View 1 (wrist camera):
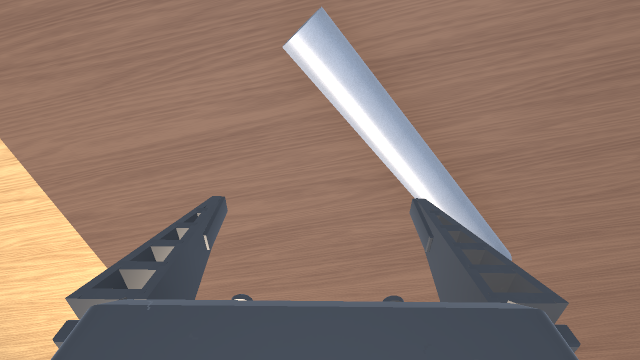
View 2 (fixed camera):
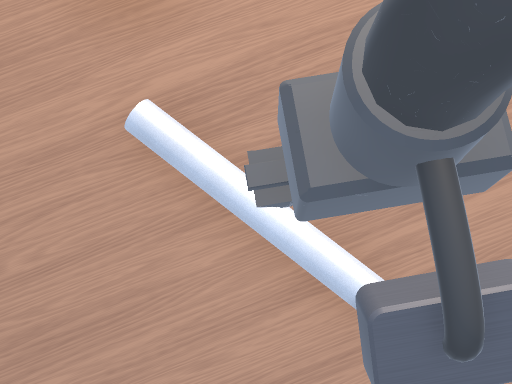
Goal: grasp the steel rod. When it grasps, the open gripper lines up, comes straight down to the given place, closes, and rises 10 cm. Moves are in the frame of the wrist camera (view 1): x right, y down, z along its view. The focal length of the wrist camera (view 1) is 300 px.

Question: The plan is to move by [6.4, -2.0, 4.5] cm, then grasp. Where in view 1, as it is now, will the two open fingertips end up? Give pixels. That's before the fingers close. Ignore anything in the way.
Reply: [358, 164] and [495, 166]

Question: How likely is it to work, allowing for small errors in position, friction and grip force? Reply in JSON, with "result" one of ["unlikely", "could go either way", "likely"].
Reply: {"result": "unlikely"}
